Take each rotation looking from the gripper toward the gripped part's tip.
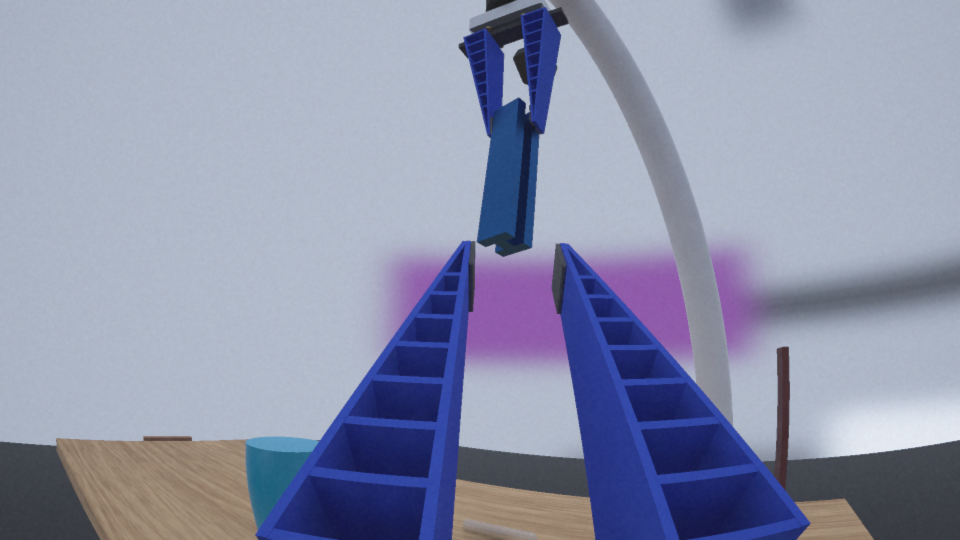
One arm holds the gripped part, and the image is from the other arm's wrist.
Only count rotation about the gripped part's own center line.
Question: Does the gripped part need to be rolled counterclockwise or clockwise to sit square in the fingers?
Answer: Counterclockwise
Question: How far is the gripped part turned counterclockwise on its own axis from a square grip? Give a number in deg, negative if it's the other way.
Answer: -16.4
